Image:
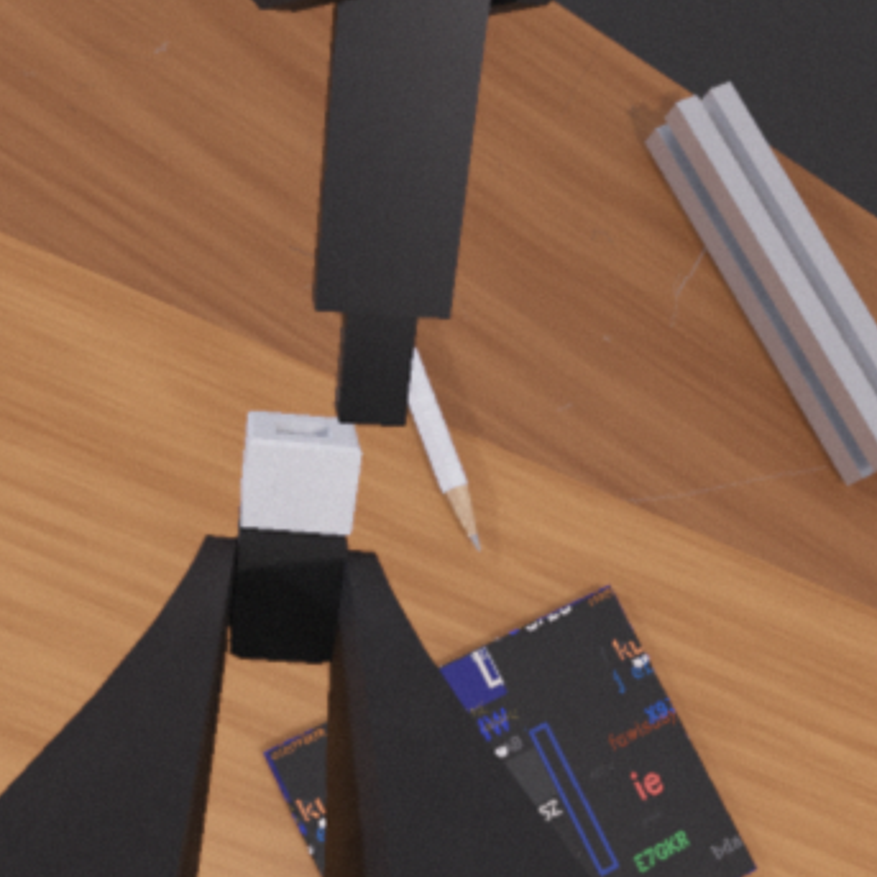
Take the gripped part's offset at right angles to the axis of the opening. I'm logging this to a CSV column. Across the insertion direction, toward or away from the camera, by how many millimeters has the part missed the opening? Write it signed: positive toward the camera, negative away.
29.8

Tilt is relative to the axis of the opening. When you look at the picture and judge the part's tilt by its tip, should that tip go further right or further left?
The tip should go further left.

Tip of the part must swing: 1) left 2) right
1

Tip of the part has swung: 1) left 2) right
2

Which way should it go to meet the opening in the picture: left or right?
Left

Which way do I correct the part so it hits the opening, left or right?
left
